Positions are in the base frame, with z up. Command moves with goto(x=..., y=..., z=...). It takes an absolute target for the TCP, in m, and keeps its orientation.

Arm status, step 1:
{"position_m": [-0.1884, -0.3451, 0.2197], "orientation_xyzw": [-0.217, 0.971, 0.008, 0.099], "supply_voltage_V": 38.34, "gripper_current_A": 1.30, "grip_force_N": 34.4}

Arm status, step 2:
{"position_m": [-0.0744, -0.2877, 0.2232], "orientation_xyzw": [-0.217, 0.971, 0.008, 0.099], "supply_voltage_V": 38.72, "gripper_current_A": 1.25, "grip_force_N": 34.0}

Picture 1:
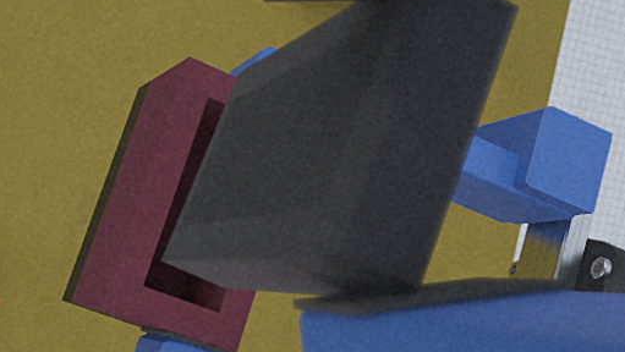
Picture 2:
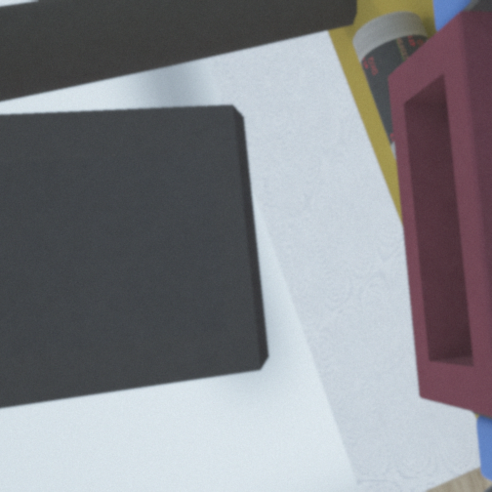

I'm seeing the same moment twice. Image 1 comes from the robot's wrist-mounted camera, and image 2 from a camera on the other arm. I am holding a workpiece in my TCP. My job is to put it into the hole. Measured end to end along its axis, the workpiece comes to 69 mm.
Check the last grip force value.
34.0 N
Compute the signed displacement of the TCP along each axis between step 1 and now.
[0.1140, 0.0574, 0.0035]
